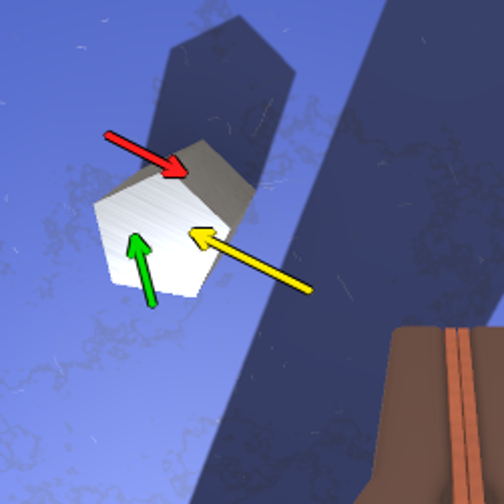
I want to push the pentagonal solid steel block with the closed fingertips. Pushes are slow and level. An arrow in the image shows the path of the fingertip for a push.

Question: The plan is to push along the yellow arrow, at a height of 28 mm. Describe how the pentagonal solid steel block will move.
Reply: It slides along with almost no turn.
